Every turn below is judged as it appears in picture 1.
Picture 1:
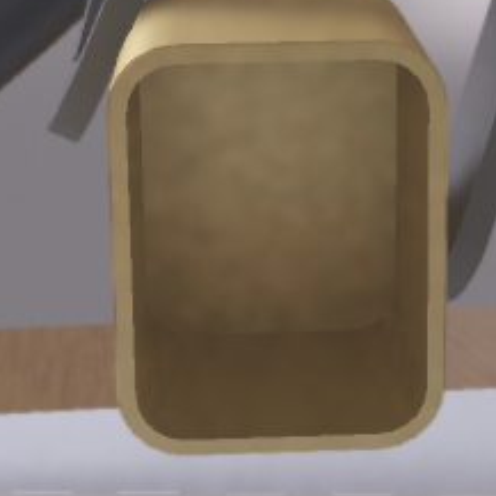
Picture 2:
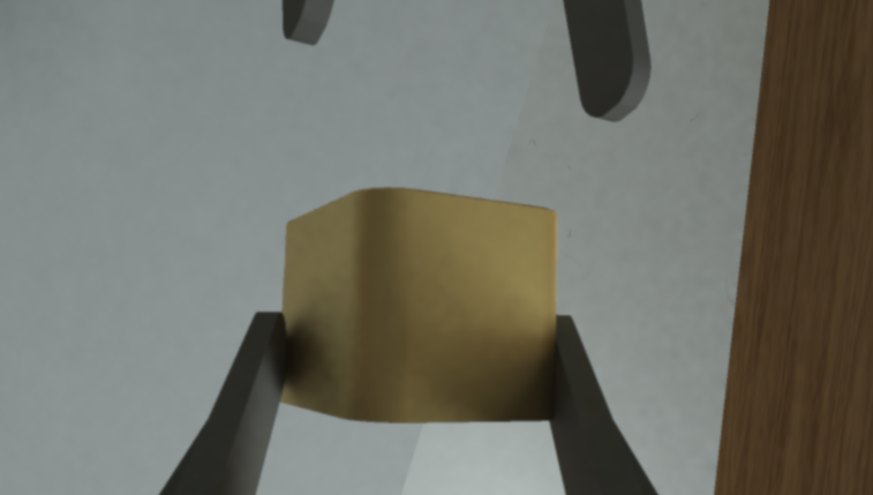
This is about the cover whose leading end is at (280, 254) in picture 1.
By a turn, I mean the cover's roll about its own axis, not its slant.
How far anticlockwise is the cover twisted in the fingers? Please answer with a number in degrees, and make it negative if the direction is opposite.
26.7

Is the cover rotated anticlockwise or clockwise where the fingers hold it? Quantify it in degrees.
anticlockwise, 26.7 degrees
